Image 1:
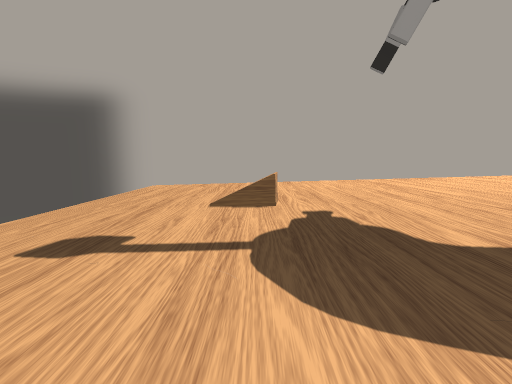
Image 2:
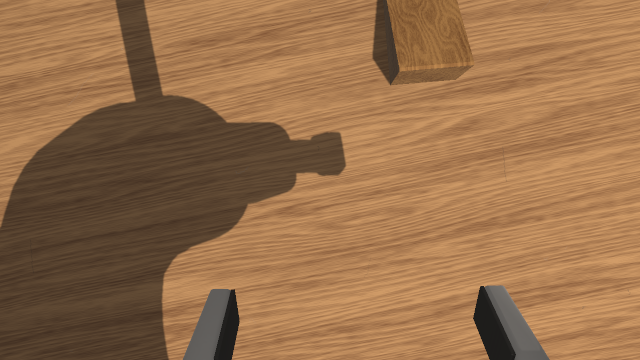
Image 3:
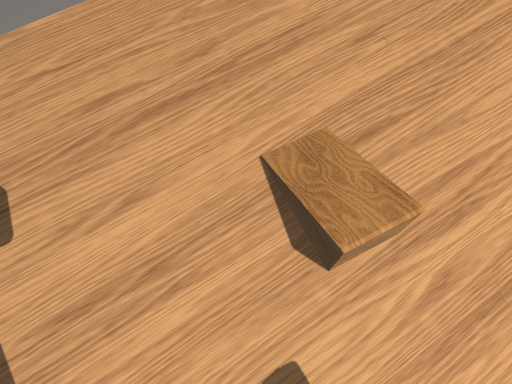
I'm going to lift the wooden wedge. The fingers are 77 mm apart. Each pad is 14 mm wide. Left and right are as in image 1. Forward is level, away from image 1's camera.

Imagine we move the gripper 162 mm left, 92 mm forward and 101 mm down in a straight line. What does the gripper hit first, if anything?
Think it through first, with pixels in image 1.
Path of the gripper's tip: (385, 57) to (213, 176)
Height above the table: 132 mm to 30 mm
Nothing is in the way.
Answer: Nothing
